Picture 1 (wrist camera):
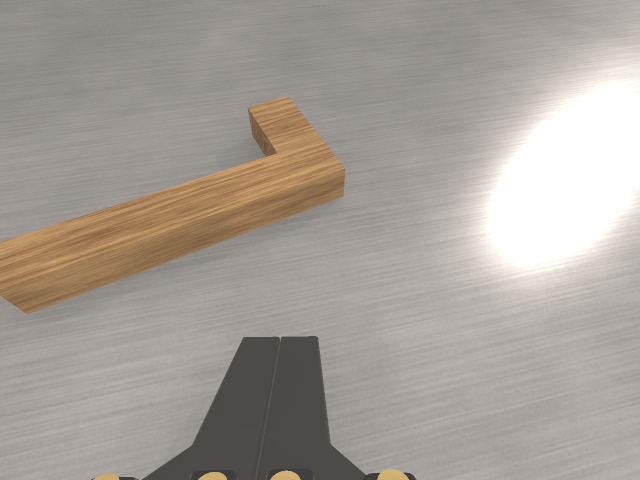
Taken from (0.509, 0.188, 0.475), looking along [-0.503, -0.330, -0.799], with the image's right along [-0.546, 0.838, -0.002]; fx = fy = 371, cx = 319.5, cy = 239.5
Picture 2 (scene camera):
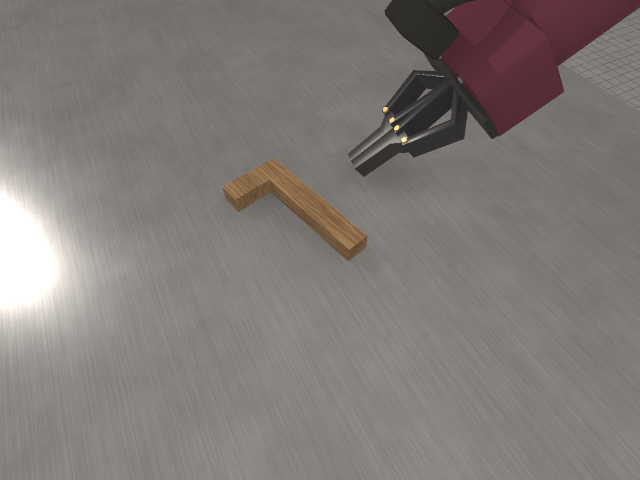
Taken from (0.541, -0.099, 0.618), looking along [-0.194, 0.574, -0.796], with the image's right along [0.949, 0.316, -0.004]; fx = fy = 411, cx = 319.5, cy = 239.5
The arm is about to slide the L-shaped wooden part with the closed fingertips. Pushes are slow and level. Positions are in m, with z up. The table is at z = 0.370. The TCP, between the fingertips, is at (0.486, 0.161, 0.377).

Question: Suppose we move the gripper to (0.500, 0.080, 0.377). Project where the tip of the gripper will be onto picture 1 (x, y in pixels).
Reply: (51, 259)

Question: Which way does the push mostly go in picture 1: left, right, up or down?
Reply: left

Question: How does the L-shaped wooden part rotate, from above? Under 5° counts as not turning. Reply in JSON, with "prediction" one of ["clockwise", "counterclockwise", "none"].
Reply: {"prediction": "clockwise"}
